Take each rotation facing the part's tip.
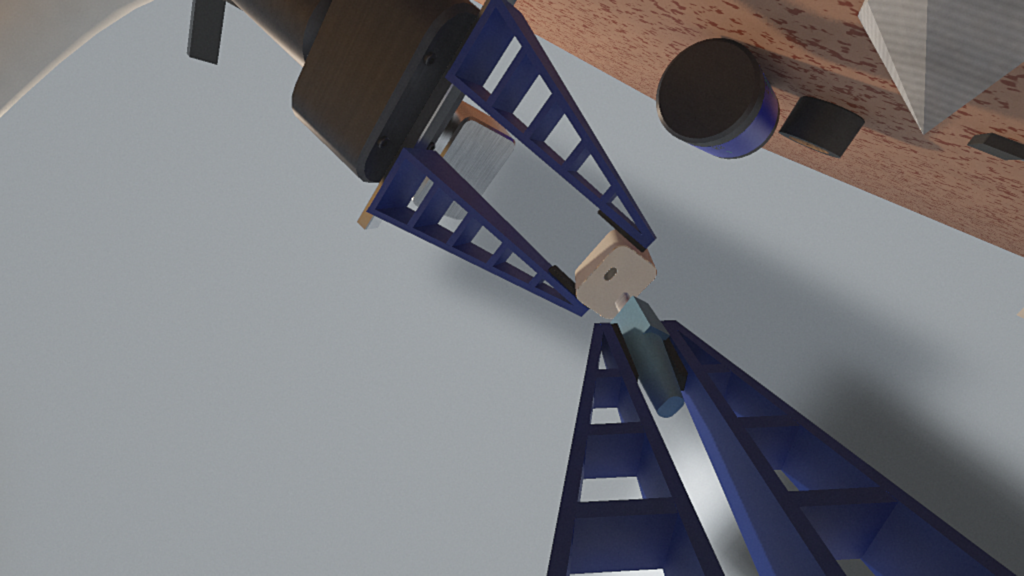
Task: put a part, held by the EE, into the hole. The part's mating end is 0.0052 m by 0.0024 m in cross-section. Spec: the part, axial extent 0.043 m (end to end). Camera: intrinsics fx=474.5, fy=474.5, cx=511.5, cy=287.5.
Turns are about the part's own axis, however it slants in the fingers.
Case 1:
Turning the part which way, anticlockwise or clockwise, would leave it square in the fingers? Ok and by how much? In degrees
31 degrees clockwise
